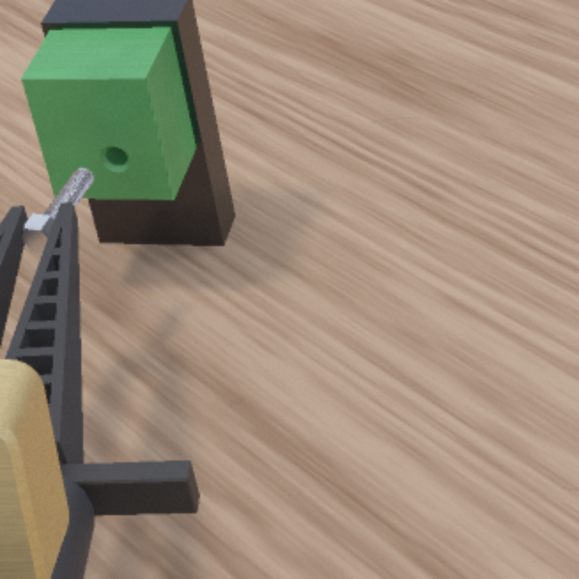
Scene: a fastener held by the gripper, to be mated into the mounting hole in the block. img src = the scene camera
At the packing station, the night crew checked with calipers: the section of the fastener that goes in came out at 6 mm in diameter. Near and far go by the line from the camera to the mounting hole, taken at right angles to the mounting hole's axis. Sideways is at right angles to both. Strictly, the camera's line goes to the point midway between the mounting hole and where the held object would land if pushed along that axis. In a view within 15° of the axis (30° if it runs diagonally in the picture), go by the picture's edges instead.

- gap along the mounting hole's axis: 10.1 mm
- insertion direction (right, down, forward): [0.26, -0.62, 0.74]
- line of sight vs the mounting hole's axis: 41 deg
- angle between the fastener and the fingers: 17 deg

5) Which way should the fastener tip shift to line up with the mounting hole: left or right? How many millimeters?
5.5 mm right

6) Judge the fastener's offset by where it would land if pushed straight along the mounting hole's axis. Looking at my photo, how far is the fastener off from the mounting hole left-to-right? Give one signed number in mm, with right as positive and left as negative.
-5.5 mm
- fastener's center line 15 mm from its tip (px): [60, 208]
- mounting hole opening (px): [115, 159]
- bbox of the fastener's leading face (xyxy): [75, 167, 94, 184]

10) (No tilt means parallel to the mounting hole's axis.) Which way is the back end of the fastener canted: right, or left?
It's canted left.
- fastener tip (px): [84, 175]

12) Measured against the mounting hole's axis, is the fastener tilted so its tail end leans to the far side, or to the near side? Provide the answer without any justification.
far side

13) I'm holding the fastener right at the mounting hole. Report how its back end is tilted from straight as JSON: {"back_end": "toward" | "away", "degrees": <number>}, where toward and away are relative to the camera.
{"back_end": "away", "degrees": 5}
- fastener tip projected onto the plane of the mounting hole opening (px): [95, 154]
